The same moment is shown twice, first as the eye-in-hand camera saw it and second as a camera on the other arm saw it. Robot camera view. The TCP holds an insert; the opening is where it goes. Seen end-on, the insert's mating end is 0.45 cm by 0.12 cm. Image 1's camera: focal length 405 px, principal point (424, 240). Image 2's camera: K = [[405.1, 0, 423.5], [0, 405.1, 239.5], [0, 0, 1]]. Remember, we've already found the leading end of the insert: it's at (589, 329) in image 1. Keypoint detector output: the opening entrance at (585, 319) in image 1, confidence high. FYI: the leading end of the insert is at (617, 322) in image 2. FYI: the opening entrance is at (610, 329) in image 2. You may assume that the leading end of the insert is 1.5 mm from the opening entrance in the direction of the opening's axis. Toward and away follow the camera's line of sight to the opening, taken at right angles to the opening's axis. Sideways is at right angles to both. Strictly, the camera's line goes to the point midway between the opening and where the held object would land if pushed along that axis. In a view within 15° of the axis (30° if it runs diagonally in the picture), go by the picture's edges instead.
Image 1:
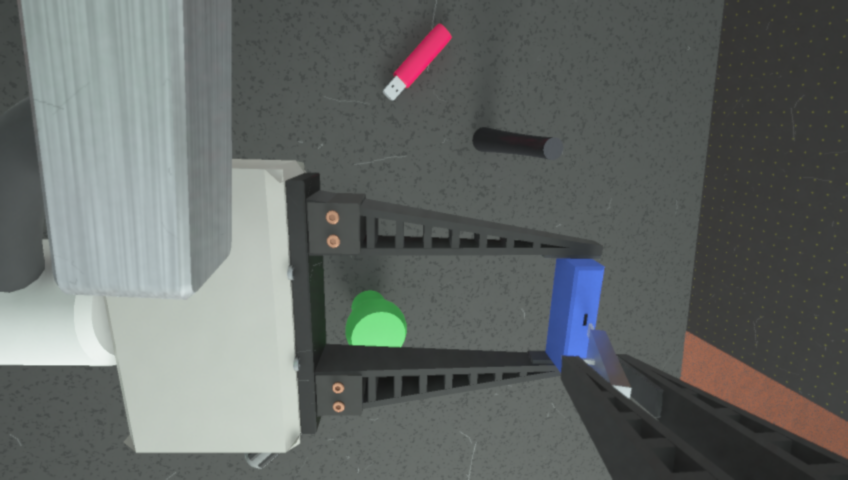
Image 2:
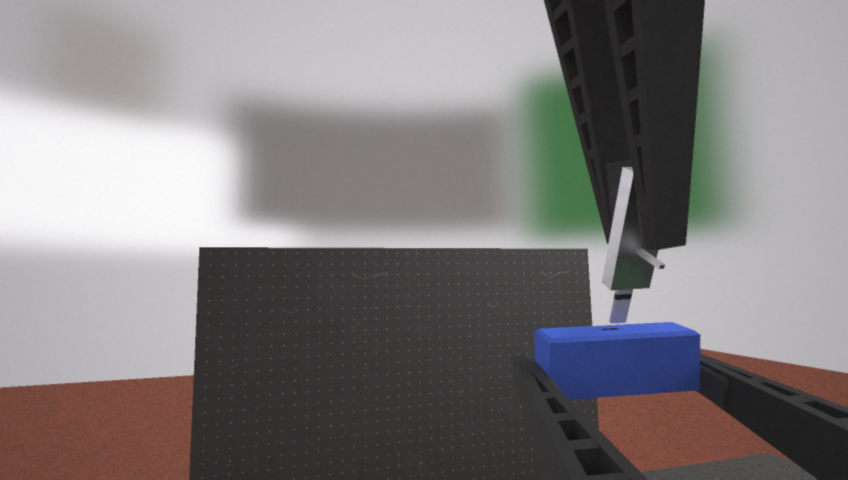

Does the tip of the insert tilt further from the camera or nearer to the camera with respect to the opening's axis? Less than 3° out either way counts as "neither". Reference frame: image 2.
Further
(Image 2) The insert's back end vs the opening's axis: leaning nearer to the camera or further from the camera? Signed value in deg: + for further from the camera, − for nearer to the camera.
-16
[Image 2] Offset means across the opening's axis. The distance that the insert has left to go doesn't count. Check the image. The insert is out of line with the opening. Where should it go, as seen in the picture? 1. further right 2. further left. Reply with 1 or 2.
2
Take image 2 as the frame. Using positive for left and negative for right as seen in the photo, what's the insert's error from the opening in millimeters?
-1.8 mm
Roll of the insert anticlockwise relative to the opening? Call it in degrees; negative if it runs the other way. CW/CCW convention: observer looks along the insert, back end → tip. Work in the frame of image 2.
0
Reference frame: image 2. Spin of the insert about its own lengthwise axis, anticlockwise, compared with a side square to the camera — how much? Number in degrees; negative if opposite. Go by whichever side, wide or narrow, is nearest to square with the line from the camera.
35
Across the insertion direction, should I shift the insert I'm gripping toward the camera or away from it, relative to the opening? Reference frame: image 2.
I should shift it toward the camera.
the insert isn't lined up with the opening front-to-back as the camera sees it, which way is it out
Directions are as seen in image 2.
back, away from the camera
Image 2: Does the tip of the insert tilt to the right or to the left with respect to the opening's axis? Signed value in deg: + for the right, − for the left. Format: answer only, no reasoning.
-9
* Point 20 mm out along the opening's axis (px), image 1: (617, 350)
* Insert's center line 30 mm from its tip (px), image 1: (607, 377)
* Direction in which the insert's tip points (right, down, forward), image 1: [0.22, -0.24, 0.95]
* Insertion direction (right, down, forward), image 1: [-0.10, -0.26, 0.96]
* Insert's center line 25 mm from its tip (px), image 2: (635, 237)
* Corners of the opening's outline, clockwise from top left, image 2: (600, 328), (616, 327), (620, 329), (603, 330)
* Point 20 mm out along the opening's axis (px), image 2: (610, 255)
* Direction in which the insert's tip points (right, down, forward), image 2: [0.00, 0.93, 0.38]
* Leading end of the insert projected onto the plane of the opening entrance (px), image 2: (617, 327)
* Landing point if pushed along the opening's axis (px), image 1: (587, 327)
